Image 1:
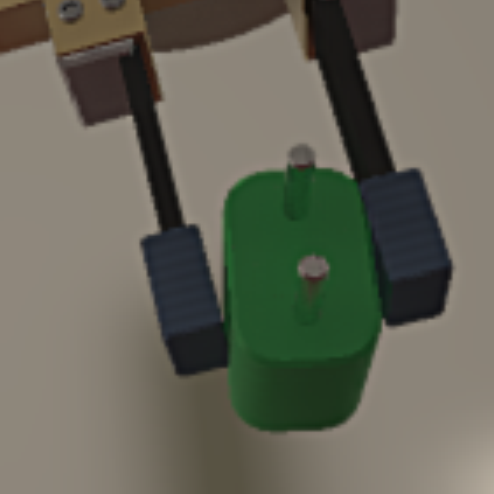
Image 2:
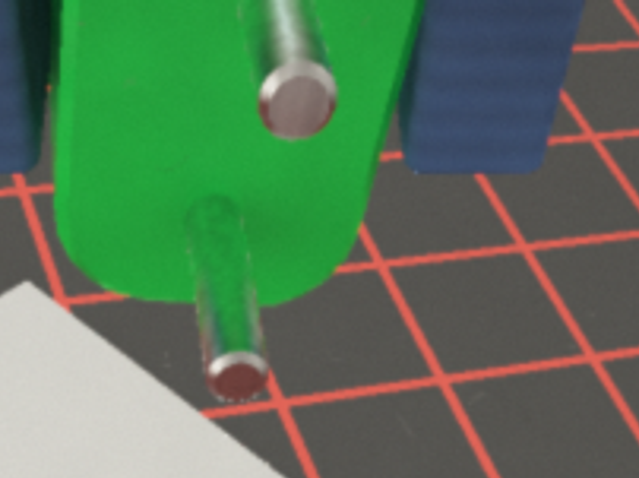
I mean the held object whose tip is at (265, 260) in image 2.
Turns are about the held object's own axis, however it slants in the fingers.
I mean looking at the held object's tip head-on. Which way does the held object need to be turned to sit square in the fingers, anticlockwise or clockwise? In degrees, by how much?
9.3° anticlockwise
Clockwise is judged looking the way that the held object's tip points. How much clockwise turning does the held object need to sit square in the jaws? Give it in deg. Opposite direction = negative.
+9.3
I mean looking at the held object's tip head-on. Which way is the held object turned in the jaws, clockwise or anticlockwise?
Clockwise
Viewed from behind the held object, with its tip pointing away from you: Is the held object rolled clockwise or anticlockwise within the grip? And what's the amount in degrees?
9.3° anticlockwise
